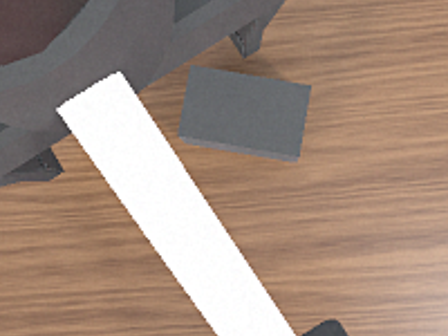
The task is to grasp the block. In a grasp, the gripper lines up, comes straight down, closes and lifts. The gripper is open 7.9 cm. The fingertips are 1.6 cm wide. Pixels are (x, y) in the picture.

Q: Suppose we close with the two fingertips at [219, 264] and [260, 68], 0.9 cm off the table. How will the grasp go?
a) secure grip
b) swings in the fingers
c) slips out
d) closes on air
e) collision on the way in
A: a
